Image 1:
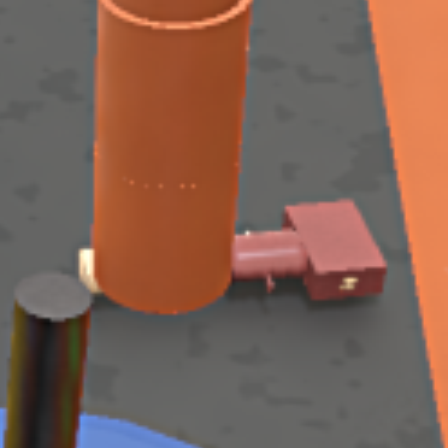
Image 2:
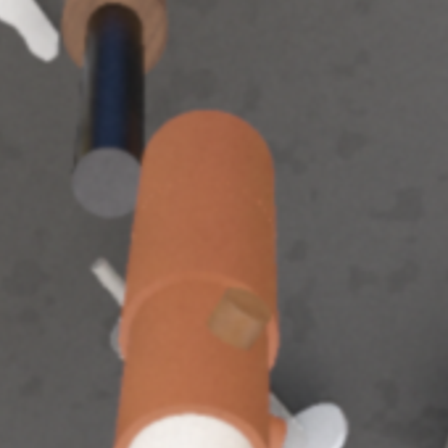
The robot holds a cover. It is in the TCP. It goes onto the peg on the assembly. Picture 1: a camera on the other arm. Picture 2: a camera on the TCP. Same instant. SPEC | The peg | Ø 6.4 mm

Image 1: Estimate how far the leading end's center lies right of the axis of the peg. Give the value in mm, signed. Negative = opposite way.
8.5
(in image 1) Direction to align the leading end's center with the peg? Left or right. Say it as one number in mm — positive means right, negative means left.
-8.5
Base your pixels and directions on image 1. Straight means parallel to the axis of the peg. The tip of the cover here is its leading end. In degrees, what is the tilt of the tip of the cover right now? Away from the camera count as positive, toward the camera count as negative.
+2°
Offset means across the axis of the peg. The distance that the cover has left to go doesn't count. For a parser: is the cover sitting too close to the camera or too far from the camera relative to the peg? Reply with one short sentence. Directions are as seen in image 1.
It is too far from the camera.
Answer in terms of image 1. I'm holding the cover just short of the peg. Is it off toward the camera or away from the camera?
It's off away from the camera.
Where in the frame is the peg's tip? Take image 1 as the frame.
(53, 295)
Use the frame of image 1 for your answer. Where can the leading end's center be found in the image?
(161, 273)
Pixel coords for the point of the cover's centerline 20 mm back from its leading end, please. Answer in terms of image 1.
(171, 63)
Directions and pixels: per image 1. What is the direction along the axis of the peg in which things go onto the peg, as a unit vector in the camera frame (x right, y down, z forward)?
[0.00, 0.82, 0.57]
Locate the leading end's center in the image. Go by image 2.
(207, 172)
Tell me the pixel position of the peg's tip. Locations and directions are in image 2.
(109, 183)
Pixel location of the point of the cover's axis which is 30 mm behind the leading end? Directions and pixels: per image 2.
(196, 371)
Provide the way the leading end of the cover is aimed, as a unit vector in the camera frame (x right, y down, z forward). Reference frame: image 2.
[0.01, -0.65, 0.76]
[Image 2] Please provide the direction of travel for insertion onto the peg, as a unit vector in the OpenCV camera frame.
[-0.06, -0.62, 0.78]
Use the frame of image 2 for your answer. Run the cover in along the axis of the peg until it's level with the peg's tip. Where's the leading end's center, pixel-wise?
(206, 161)
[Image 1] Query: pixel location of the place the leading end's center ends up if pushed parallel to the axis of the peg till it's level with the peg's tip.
(158, 293)
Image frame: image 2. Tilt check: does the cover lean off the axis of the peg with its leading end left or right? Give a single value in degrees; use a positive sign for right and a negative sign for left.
4
